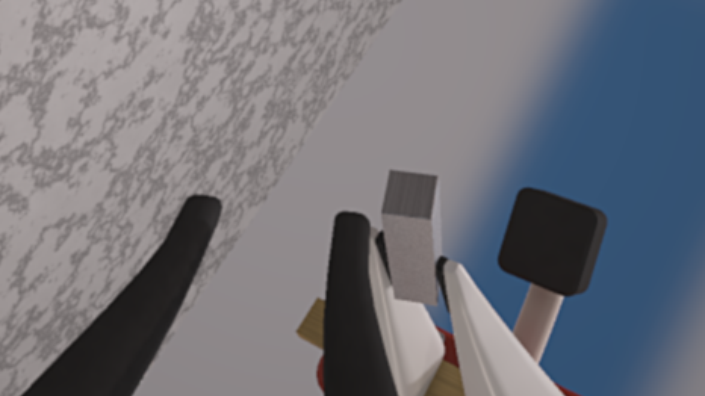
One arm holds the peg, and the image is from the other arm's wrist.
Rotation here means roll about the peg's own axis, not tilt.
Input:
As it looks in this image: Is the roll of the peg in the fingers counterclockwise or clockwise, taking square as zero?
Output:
Counterclockwise
